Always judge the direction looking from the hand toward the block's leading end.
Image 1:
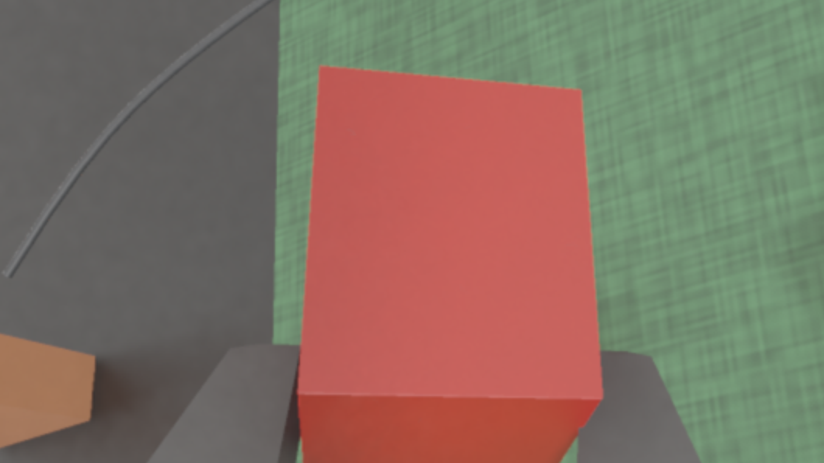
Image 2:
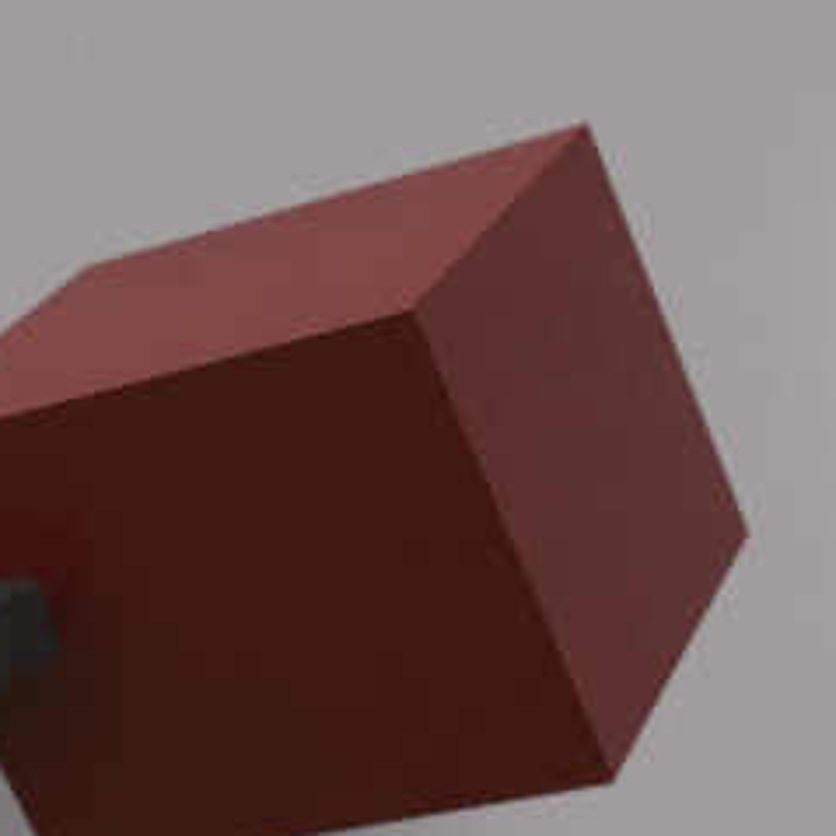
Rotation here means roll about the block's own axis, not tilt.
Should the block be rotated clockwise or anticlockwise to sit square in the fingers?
Anticlockwise
